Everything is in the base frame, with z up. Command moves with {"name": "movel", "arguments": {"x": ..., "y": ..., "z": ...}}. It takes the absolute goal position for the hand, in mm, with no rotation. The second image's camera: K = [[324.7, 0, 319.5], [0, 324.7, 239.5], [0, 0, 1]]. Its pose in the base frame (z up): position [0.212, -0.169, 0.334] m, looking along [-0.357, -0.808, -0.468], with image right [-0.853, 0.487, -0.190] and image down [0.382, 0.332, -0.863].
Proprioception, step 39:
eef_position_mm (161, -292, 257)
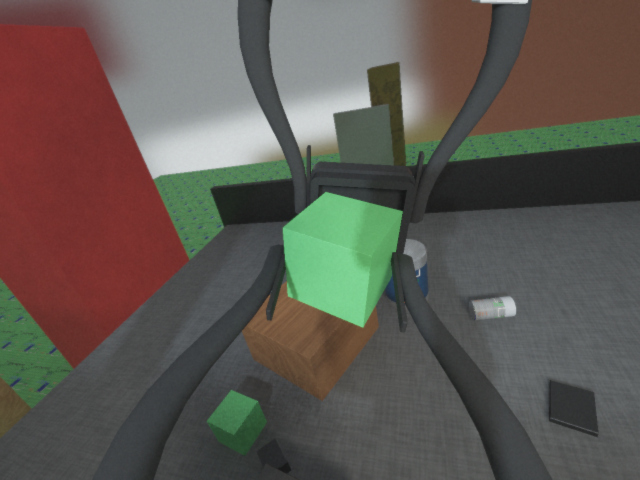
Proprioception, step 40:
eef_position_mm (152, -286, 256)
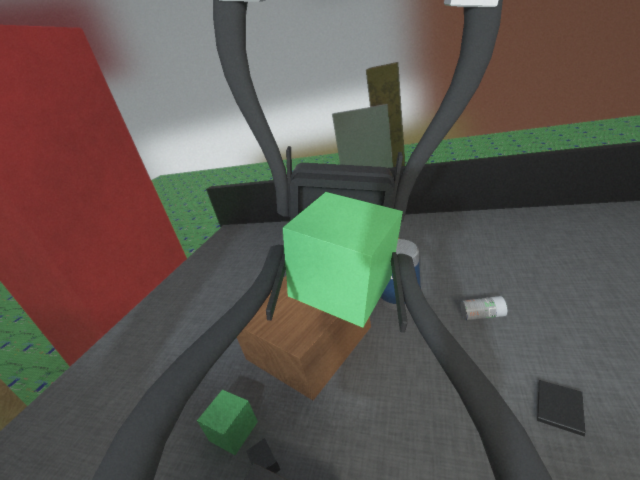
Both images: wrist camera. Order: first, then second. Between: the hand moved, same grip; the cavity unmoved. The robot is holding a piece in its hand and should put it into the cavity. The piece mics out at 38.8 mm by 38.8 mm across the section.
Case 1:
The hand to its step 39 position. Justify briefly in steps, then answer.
Now at (152, -286, 256)
Move by (9, -6, 1)
x: 152 + 9 = 161
y: -286 - 6 = -292
z: 256 + 1 = 257
Answer: {"name": "movel", "arguments": {"x": 161, "y": -292, "z": 257}}
